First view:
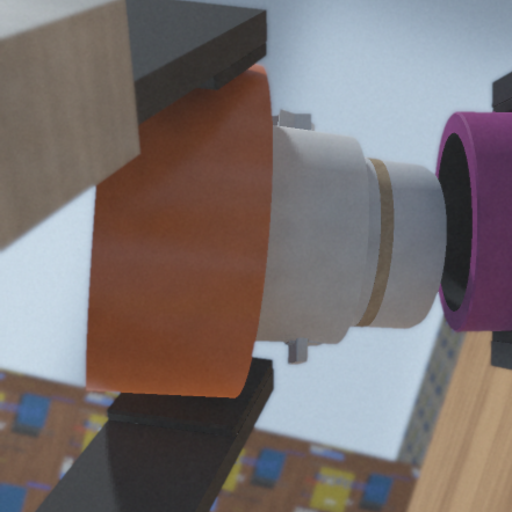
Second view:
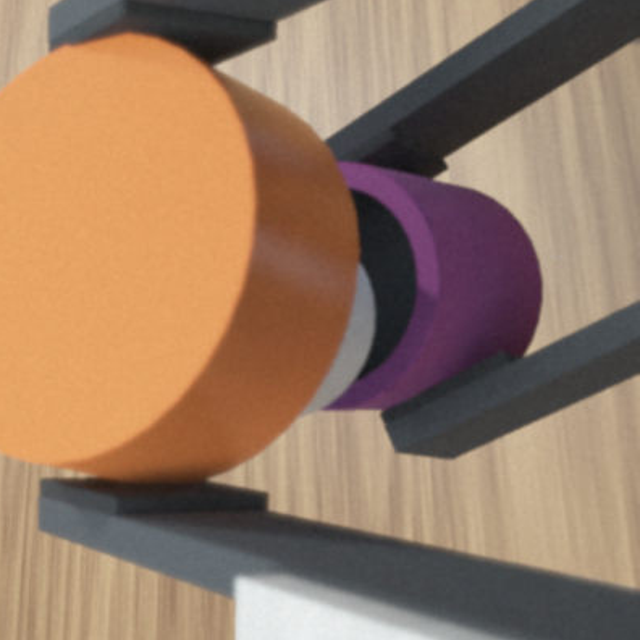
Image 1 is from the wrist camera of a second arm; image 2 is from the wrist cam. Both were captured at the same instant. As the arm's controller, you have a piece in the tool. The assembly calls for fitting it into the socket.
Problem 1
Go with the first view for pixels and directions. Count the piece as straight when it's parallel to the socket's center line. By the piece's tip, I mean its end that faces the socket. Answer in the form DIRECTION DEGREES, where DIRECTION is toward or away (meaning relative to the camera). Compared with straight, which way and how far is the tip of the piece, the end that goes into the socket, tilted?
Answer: away 9.3

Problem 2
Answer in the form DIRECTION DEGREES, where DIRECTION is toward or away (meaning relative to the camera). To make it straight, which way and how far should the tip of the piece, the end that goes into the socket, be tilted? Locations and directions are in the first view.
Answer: toward 9.3

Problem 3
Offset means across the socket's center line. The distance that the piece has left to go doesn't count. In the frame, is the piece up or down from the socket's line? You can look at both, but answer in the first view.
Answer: It's down from the line in the frame.

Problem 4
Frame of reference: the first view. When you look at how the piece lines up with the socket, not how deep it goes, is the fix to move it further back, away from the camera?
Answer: No

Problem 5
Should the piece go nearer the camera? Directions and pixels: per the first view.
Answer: Yes

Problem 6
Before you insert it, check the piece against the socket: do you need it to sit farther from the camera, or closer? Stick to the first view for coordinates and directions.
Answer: Closer

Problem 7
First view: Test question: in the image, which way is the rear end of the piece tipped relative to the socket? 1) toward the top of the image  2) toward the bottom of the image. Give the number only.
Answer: 1

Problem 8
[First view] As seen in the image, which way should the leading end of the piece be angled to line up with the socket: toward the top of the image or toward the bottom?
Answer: top

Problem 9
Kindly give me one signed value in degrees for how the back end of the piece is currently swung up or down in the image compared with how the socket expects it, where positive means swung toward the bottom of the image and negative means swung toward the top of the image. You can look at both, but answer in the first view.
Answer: -5.3°
